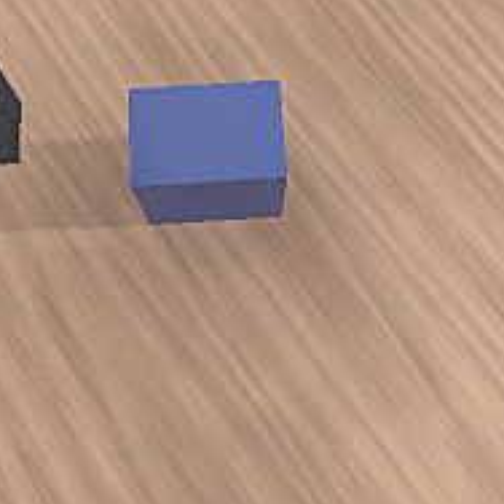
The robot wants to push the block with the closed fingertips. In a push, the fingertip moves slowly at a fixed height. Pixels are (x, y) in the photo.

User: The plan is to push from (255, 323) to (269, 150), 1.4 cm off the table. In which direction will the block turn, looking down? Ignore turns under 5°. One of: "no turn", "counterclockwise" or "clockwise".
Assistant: counterclockwise
